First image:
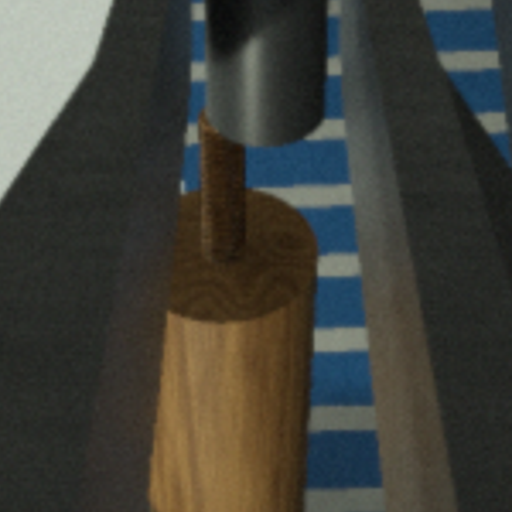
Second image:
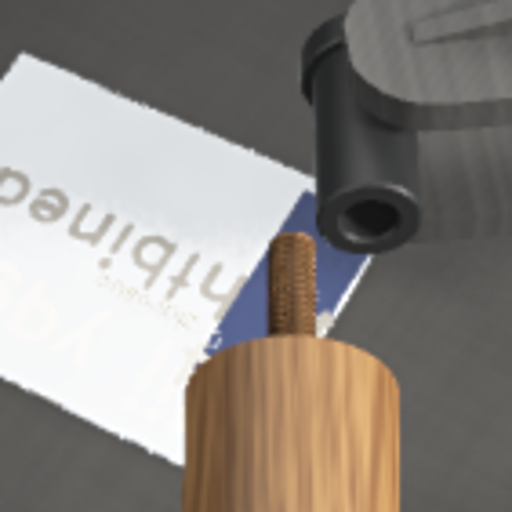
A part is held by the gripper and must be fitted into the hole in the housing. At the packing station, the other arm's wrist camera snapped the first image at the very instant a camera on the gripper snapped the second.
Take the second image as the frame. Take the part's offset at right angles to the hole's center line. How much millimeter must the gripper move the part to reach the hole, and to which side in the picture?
9.6 mm to the right

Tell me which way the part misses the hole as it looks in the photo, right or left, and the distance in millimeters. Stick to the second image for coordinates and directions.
Left, 9.6 millimeters

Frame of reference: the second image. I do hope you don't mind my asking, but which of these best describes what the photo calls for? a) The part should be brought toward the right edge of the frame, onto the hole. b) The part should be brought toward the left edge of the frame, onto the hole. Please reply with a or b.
a

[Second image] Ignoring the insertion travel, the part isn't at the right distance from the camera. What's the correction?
Move it farther from the camera.
